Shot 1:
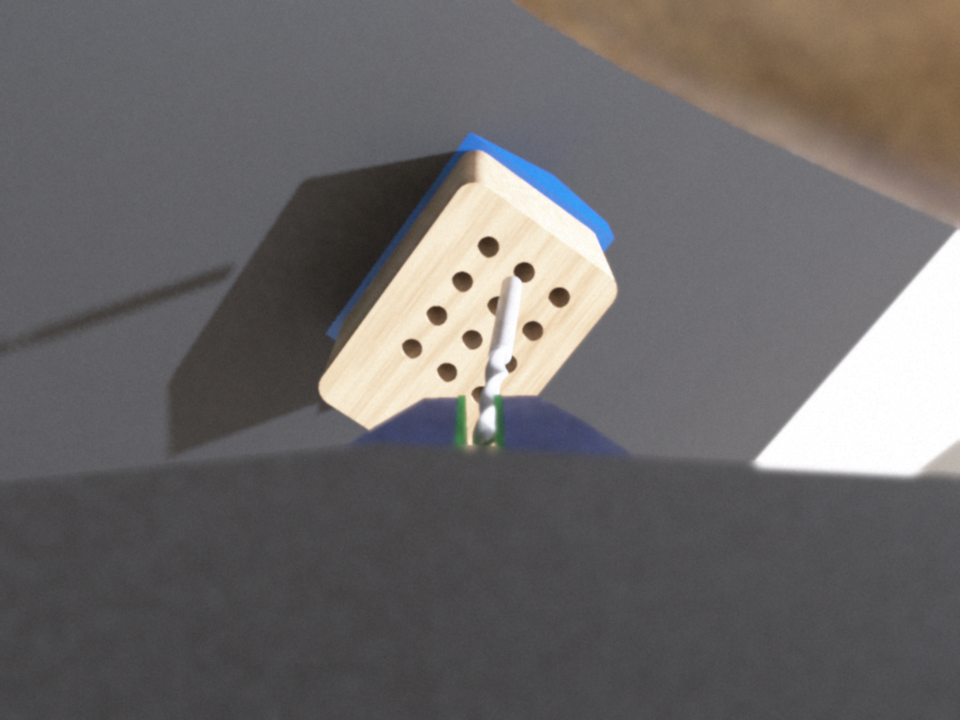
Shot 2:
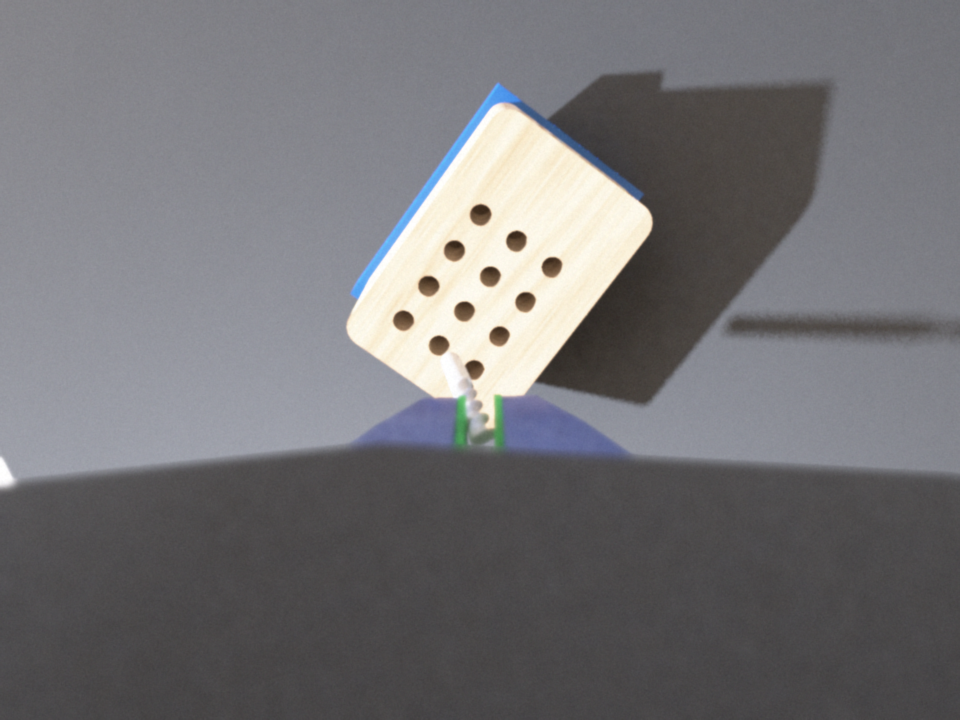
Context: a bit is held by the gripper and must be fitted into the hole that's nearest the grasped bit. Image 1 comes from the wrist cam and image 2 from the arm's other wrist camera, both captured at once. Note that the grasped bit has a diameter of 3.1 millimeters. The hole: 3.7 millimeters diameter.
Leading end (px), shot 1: (511, 284)
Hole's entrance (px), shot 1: (524, 272)
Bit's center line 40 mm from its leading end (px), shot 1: (488, 416)
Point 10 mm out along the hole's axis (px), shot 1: (526, 290)
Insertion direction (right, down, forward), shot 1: [0.00, -0.36, 0.93]
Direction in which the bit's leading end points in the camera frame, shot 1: [0.10, -0.47, 0.88]
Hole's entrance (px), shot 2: (439, 345)
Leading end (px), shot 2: (451, 361)
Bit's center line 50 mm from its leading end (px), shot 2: (480, 429)
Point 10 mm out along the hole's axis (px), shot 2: (436, 362)
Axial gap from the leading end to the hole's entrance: 8 mm
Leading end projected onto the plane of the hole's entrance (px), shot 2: (452, 347)
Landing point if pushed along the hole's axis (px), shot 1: (510, 270)
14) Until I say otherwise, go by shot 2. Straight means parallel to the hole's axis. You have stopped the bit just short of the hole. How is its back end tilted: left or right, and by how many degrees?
Right, 4.6°
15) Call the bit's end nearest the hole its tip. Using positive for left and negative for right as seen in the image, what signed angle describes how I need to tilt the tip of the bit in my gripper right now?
-4.6°
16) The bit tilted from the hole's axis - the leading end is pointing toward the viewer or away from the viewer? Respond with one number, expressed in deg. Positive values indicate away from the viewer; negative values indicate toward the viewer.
7.9
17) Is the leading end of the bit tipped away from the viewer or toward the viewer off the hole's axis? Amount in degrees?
Away, 7.9°
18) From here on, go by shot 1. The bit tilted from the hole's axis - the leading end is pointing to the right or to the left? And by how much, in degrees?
Right, 6.5°
